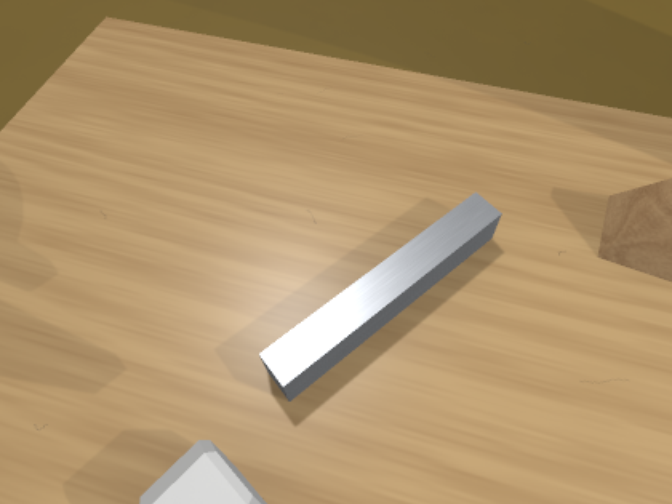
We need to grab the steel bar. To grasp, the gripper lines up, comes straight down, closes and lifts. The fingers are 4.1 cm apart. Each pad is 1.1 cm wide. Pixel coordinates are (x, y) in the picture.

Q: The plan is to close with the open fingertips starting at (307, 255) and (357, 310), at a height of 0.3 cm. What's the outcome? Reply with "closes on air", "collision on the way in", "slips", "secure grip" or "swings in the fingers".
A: collision on the way in
